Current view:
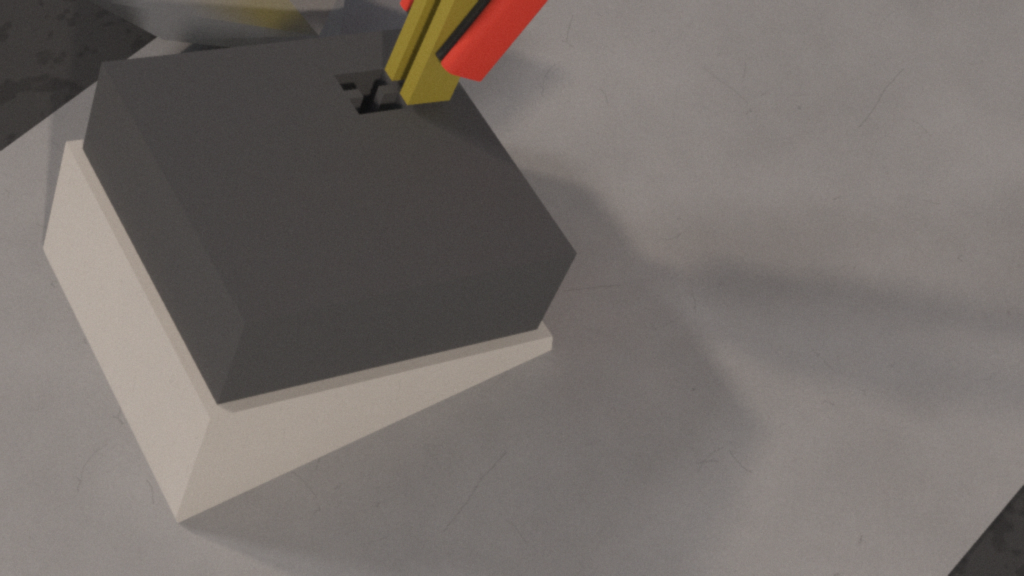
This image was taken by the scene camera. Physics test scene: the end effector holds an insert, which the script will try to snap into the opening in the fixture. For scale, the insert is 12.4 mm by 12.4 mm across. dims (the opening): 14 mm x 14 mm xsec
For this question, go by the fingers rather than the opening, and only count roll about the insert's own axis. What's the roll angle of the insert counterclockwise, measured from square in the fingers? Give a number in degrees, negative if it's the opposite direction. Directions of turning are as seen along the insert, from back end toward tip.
0
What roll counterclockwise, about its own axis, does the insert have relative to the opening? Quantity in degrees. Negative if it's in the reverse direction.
0
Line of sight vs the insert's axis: 52 degrees
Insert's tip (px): [416, 86]
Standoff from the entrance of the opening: 1.0 mm
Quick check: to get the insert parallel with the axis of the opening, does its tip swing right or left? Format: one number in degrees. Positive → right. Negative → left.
+2
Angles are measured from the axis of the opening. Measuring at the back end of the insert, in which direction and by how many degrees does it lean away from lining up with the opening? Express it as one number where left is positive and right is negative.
-2°
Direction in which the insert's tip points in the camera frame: [-0.36, 0.64, 0.68]
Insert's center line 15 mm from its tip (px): [436, 41]
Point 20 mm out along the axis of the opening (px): [394, 29]
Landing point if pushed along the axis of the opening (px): [415, 89]
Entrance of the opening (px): [371, 91]
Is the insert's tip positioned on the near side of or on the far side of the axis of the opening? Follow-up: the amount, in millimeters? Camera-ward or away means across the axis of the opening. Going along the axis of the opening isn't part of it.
Far side, 7.0 mm
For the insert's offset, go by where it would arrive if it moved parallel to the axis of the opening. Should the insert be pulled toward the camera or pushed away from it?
pulled
